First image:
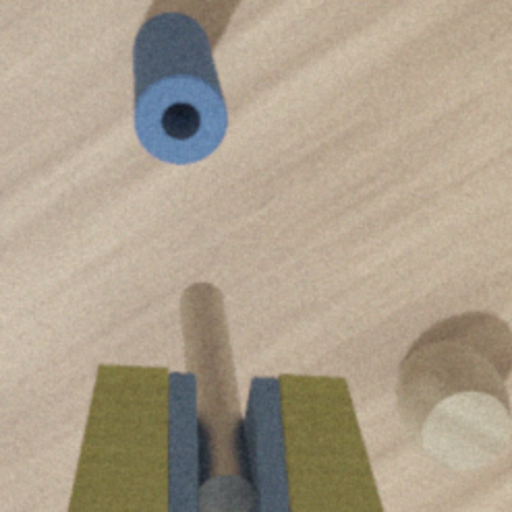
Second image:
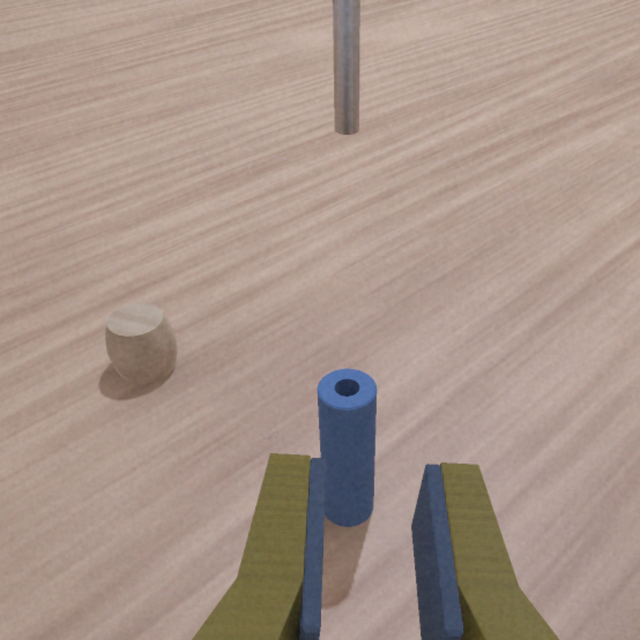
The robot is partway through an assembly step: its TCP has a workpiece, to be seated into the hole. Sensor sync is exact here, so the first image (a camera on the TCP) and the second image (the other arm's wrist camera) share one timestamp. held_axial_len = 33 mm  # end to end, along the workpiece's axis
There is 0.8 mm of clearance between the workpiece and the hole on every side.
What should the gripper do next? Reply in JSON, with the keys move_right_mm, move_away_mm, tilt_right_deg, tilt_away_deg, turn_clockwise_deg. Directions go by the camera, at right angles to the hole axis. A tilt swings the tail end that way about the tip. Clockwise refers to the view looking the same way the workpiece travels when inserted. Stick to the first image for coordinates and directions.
{"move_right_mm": 0.4, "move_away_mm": 0.3, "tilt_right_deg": 0, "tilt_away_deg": 0, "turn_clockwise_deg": 0}
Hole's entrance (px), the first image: (181, 121)
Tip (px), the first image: (201, 301)
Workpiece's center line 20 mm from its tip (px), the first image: (214, 407)
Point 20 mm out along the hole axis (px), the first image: (187, 165)
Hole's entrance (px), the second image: (347, 387)
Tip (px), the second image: (346, 129)
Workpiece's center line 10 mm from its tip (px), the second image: (346, 70)
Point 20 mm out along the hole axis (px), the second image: (346, 319)
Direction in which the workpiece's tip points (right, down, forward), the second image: [-0.04, 0.76, 0.65]
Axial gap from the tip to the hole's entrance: 62 mm
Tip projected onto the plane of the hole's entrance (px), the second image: (349, 388)
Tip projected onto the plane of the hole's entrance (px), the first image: (178, 119)
